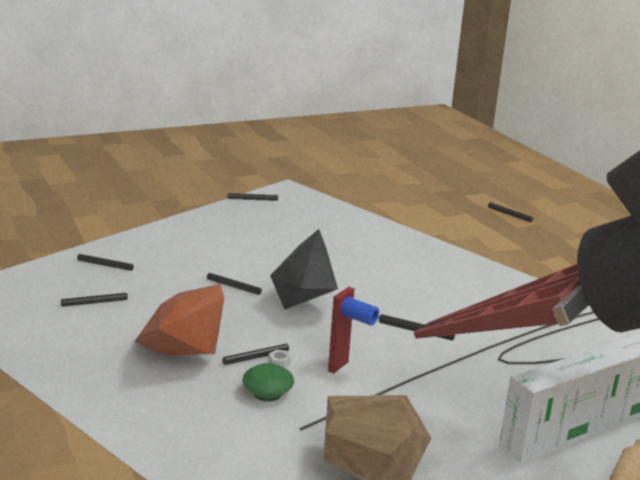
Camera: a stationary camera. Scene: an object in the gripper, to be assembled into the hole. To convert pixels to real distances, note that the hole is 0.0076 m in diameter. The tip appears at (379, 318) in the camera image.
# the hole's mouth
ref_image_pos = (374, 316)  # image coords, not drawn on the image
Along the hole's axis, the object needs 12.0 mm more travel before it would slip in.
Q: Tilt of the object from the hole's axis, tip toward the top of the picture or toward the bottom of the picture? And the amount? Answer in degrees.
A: Down, 6 degrees
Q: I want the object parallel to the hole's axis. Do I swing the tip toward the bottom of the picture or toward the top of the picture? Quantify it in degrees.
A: Up, 6 degrees
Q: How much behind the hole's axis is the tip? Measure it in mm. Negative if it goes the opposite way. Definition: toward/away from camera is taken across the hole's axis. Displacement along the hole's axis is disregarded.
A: -19
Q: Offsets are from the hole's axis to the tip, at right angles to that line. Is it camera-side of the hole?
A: Yes.
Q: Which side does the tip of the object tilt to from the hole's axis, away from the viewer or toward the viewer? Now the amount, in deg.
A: Toward, 8 degrees
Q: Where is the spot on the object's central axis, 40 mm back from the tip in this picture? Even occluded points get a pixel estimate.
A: (442, 333)
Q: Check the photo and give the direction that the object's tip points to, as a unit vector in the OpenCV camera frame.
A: [-0.92, -0.20, 0.35]
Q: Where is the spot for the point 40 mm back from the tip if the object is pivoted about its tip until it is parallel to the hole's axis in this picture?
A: (437, 339)
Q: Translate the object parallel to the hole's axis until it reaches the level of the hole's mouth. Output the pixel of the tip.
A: (362, 312)
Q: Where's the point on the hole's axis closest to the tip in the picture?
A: (391, 322)
